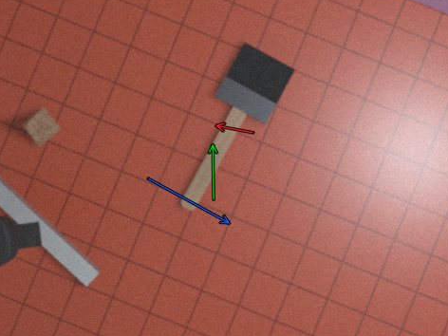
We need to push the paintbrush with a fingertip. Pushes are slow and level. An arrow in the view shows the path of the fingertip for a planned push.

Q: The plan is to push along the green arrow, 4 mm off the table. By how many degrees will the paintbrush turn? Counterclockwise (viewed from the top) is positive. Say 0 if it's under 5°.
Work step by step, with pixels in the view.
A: The push goes from (213, 199) to (212, 145).
In the view, it goes mostly up.
The center of mass is at (240, 110).
The push's line passes left of the center of mass.
Pushing up, left of the center of mass, turns it clockwise.
Answer: -17
